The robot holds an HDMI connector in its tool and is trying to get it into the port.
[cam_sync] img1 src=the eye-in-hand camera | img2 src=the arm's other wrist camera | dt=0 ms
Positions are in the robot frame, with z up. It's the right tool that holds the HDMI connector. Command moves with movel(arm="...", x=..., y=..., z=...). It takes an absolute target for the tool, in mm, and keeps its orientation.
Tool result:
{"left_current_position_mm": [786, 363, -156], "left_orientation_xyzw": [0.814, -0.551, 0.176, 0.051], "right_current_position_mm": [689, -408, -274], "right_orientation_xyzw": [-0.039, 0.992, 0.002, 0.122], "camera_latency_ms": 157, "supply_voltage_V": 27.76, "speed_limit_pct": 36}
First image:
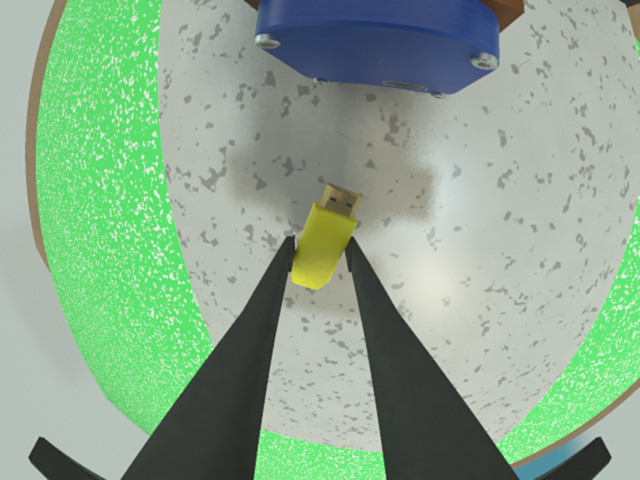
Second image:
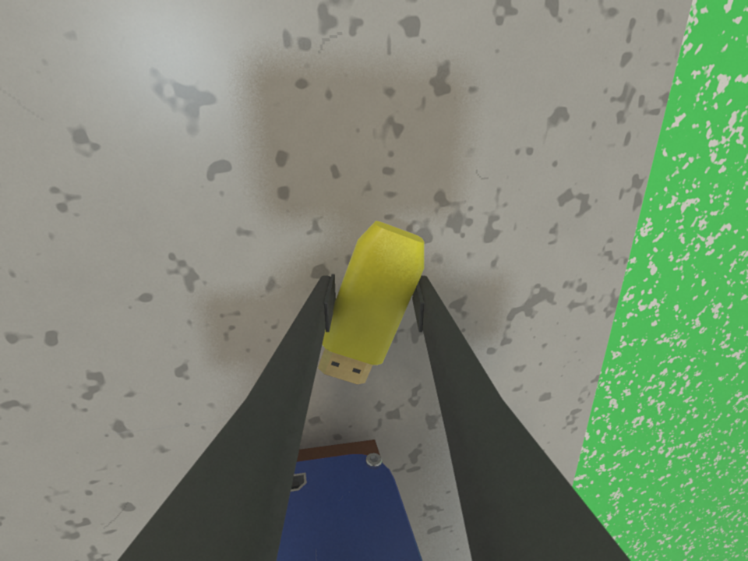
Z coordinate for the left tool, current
-156

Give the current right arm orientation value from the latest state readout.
[-0.039, 0.992, 0.002, 0.122]

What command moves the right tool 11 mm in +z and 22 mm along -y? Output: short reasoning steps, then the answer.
Now at [689, -408, -274]
Move by [0, -22, 11]
x: 689 + 0 = 689
y: -408 - 22 = -430
z: -274 + 11 = -263
So: movel(arm="right", x=689, y=-430, z=-263)
